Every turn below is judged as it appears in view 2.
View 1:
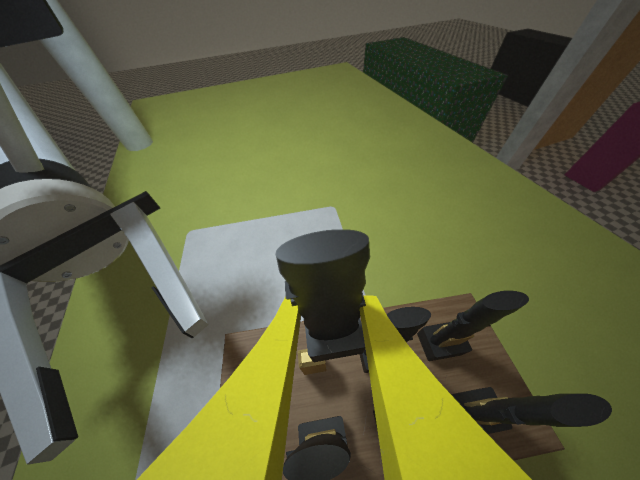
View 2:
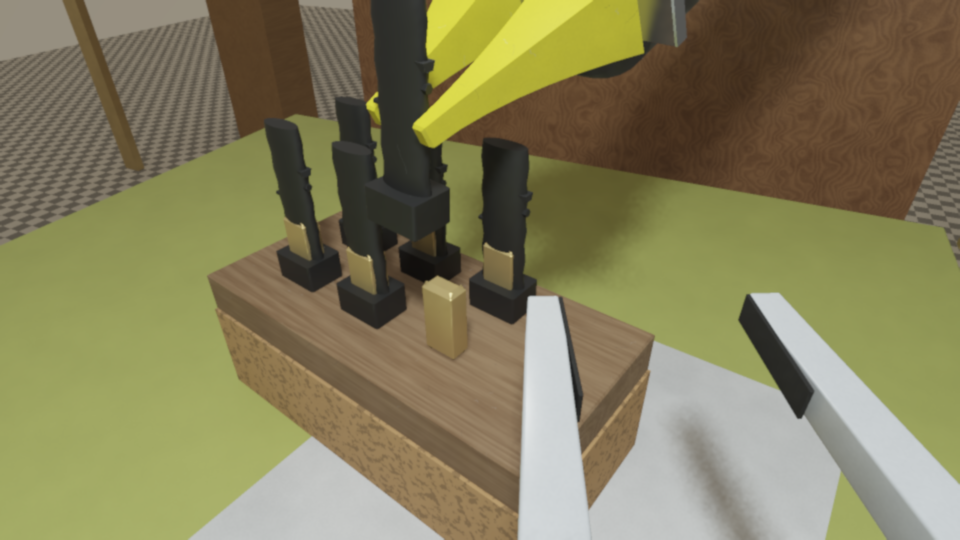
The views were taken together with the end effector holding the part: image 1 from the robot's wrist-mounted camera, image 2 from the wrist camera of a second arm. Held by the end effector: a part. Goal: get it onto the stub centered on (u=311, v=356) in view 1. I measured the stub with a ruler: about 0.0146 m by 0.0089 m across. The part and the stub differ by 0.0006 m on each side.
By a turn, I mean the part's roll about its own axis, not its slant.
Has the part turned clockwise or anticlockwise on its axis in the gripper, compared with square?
anticlockwise
